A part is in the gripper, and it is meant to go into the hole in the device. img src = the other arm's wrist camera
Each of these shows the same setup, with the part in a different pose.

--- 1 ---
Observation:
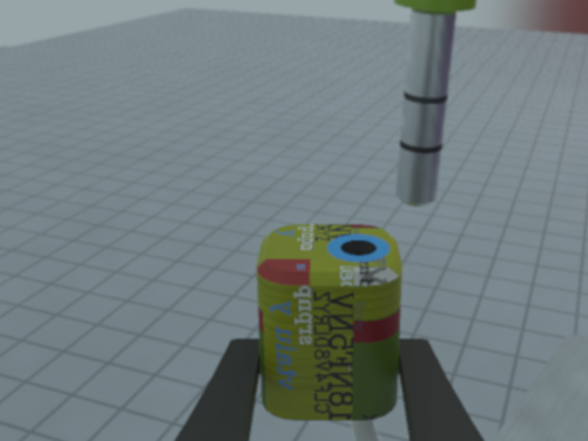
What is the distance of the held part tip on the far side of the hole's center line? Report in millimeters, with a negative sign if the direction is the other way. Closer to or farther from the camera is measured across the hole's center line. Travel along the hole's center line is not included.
-22.6
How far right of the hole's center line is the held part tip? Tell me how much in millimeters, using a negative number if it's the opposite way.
+9.5
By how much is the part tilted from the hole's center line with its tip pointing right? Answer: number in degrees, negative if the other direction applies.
-3
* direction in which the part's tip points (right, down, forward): [-0.04, 0.92, 0.38]

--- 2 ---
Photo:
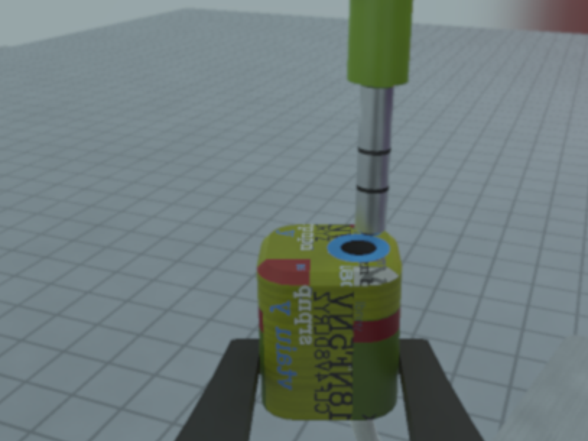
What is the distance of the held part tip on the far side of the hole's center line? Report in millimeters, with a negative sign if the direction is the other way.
+2.5
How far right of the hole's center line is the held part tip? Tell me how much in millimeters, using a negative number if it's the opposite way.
+2.2
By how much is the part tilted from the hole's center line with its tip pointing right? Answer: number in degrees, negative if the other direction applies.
-1
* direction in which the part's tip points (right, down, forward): [-0.03, 0.95, 0.32]

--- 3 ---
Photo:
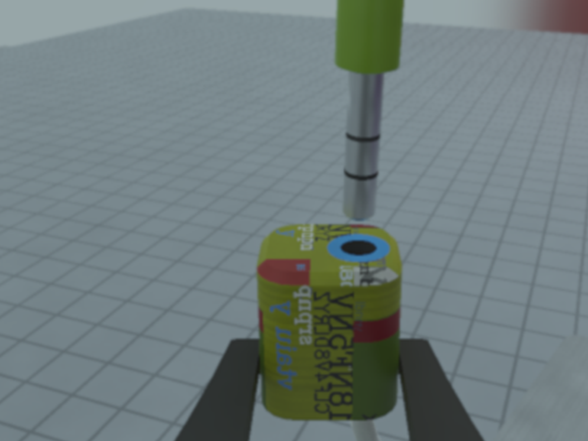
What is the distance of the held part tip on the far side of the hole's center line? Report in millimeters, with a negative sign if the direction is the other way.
+0.3
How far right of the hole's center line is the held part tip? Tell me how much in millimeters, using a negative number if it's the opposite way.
-0.1
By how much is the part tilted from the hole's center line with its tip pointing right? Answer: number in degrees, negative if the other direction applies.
-2
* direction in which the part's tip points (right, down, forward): [-0.03, 0.90, 0.42]

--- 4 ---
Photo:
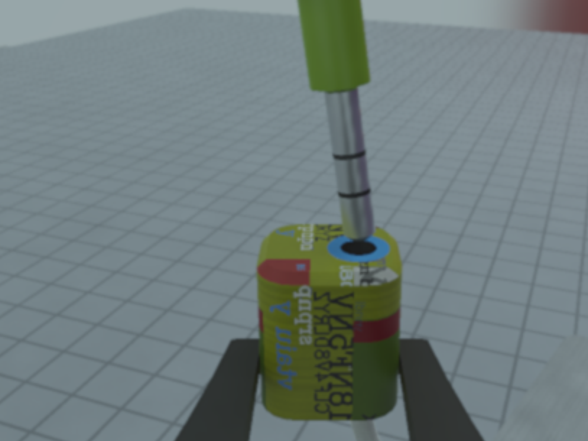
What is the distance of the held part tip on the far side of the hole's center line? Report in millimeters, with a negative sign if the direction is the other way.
+1.4
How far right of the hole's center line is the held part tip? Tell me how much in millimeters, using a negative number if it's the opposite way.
+0.3
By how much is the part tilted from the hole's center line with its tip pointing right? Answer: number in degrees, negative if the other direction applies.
+8
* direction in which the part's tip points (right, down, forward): [0.13, 0.95, 0.27]

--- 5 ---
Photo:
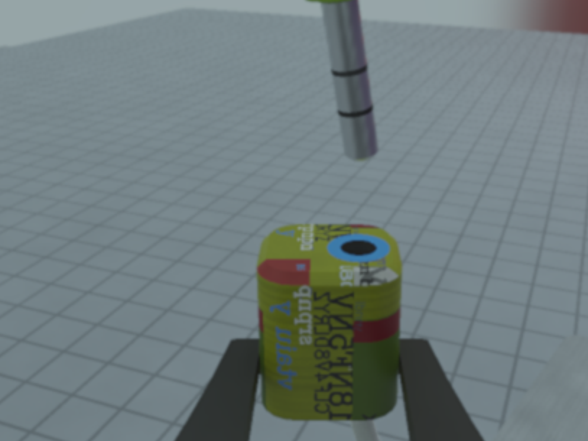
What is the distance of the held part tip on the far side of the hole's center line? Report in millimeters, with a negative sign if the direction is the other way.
-1.7
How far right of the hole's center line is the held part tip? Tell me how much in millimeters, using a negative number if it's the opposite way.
+0.4
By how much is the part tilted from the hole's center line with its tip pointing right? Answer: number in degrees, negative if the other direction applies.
+8
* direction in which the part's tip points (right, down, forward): [0.15, 0.89, 0.44]

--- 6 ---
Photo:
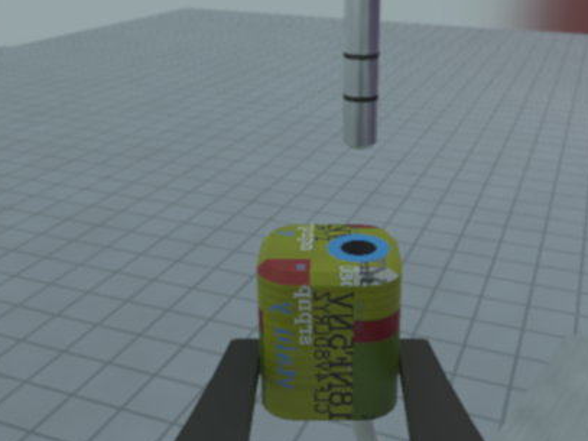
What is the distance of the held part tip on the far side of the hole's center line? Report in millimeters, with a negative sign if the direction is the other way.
0.0
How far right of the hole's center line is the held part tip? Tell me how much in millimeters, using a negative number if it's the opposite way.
0.0
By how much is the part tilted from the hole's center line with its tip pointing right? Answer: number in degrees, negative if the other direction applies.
0
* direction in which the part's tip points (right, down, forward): [0.00, 0.94, 0.34]

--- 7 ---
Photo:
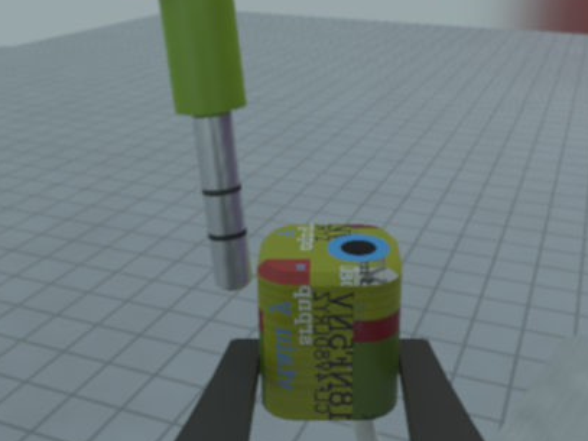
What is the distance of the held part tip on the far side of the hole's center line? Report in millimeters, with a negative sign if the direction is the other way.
-18.7
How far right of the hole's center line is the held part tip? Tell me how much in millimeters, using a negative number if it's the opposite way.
-22.3
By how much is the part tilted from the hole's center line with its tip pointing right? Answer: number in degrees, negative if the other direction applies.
+5
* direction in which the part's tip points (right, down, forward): [0.09, 0.97, 0.24]

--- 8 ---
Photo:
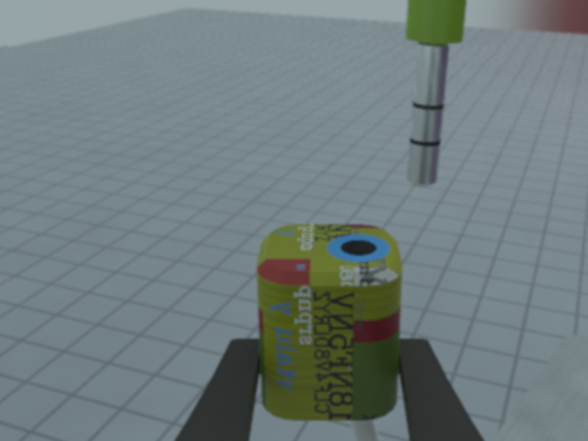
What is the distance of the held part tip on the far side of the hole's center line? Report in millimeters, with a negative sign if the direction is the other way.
+16.0
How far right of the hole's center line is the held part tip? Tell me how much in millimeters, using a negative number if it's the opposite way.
+12.3
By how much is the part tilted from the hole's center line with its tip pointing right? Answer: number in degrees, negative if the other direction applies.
-2
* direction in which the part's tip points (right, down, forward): [-0.04, 0.95, 0.30]
